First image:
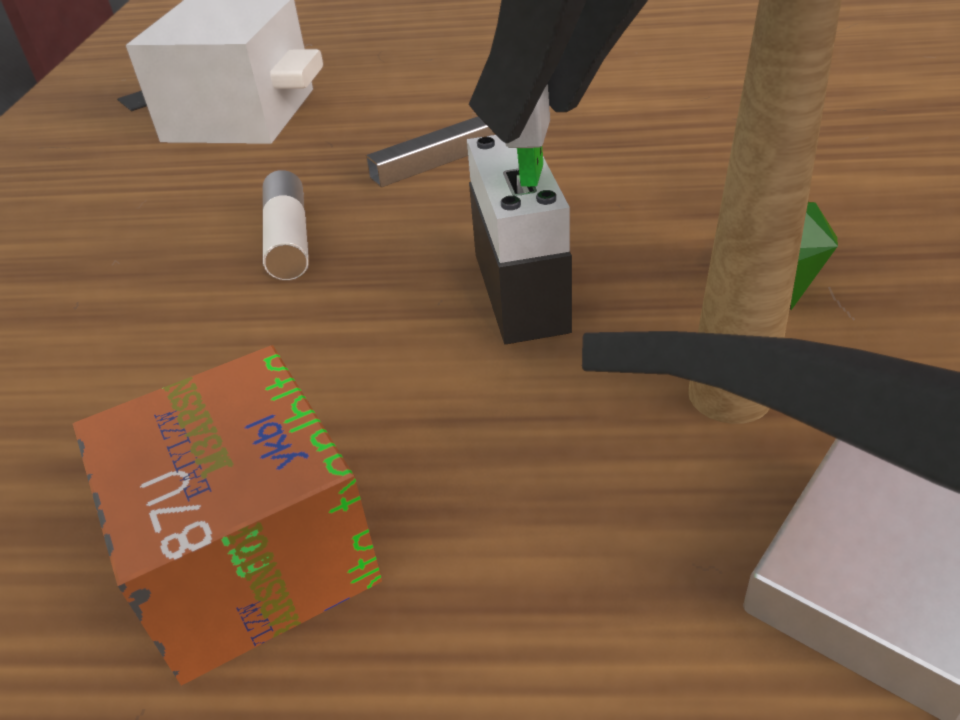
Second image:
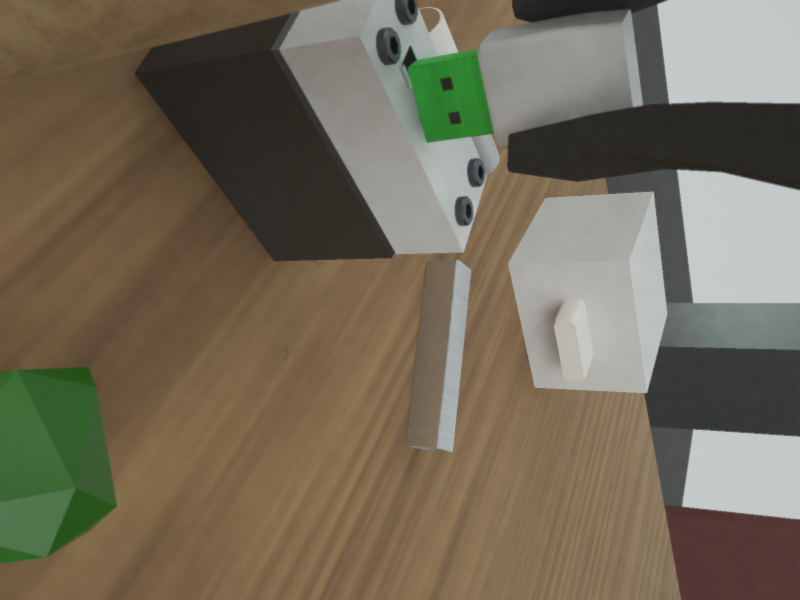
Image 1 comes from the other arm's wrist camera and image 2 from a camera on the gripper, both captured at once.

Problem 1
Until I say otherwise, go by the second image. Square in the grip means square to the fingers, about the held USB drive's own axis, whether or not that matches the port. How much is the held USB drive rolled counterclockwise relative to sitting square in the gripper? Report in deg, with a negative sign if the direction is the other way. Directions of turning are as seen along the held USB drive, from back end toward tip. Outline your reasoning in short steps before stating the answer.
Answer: Across its tip, its midline runs from [411, 63] to [430, 138]
Square in the fingers, that would run from [419, 63] to [422, 140]
So it's rolled about 32° counterclockwise
Answer: 32

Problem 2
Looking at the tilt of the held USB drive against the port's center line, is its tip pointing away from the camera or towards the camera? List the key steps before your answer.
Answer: If it were straight, the held USB drive would be seen about 65° from end-on
It's seen about 67° from end-on
Its back end leans 67 - 65 = 2° away from the camera, so its tip points towards the camera
Answer: Towards

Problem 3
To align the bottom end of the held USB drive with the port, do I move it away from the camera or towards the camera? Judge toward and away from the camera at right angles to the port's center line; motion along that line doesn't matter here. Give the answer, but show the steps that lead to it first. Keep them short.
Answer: The second image: tip at [420, 101], port at [419, 87]
The first image: tip at [532, 175], port at [519, 181]
Let g be the gap along the axis, d the offset away from the second image's camera, and s the offset downward in the second image
s ≈ 2.2 mm
In the second image it looks -0.1 mm out along the axis: 0.91 g + 0.42 d = -0.1
In the first image it looks 3.5 mm across the axis (right is positive): -0.9 d + 0.44 s = 3.5
Solving: g = 1.2 mm, d = -2.8 mm
Answer: Away

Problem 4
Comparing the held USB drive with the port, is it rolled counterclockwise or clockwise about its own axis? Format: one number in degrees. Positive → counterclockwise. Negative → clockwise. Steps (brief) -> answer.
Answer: Across its tip, its midline runs from [411, 63] to [430, 138]
Matched to the port, that would run from [407, 70] to [433, 130]
So it's rolled about 22° clockwise
Answer: -22

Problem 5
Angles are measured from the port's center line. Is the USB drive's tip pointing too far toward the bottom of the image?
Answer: Yes

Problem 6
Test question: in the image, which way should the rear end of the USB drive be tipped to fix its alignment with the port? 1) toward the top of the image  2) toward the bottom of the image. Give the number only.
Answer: 2

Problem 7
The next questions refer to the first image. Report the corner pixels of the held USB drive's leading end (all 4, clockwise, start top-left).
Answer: [527, 164], [543, 164], [537, 187], [520, 187]

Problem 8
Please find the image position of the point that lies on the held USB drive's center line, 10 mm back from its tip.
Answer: [529, 141]

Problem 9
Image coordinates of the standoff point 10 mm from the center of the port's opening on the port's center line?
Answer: [518, 147]

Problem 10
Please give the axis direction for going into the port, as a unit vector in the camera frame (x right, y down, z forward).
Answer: [0.07, 0.75, 0.66]

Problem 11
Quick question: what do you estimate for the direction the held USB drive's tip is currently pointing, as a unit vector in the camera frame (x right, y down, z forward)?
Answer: [0.13, 0.74, 0.66]

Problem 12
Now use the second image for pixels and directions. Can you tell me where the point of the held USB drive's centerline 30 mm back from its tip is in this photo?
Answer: [618, 70]

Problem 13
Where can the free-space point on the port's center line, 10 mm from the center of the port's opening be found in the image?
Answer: [479, 79]

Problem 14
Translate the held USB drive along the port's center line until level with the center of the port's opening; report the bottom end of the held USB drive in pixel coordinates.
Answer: [414, 102]

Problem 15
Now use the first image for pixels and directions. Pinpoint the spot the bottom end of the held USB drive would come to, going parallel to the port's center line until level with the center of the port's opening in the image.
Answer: [532, 179]

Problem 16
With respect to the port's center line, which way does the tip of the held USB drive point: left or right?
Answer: Right

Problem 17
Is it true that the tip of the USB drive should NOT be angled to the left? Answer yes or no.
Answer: no
